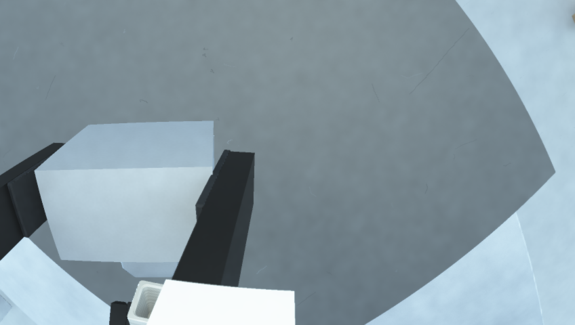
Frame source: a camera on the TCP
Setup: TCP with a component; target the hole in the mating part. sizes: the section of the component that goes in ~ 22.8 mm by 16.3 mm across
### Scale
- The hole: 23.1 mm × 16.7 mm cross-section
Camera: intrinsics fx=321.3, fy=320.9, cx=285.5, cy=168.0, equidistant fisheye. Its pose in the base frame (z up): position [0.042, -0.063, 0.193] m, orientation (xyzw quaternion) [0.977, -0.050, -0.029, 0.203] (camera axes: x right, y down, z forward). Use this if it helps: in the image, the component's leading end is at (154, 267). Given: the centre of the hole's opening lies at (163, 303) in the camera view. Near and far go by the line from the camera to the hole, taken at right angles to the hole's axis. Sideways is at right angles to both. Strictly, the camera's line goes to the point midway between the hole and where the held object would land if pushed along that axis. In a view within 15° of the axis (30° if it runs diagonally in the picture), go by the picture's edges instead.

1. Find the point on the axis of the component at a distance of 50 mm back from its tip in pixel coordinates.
(136, 152)
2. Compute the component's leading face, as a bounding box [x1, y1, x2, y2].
[132, 258, 175, 277]
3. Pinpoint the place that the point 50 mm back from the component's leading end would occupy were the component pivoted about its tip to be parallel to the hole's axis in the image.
(144, 162)
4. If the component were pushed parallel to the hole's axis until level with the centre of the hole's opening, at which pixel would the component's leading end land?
(158, 291)
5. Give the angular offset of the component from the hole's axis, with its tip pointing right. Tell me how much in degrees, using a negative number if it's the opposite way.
3
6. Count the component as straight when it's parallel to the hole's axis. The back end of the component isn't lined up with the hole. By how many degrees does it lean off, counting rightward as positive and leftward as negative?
-3°
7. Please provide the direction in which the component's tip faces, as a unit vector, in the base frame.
[-0.17, -0.98, 0.01]
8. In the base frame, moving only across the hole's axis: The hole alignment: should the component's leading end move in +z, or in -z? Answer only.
+z
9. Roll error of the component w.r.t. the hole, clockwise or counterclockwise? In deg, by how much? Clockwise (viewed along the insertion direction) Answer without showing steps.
Counterclockwise, 9 deg
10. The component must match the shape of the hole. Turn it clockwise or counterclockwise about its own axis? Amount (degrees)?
Clockwise, 9 deg
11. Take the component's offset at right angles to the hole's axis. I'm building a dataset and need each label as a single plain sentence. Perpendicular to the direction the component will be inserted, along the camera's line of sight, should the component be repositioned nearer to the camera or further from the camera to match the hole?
It should be repositioned nearer to the camera.
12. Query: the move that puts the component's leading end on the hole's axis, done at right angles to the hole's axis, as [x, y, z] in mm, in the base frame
[4.1, -1.9, 5.7]
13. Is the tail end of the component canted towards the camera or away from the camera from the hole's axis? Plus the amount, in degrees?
Away, 9 deg
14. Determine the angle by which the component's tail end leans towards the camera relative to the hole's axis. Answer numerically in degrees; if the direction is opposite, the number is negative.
-9
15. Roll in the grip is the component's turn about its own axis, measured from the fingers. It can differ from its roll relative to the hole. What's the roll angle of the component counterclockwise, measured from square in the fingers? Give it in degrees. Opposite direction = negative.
12
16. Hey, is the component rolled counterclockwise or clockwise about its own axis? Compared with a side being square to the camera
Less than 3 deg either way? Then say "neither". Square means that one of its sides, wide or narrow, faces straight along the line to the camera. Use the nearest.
Clockwise
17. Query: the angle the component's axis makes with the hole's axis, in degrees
10 deg
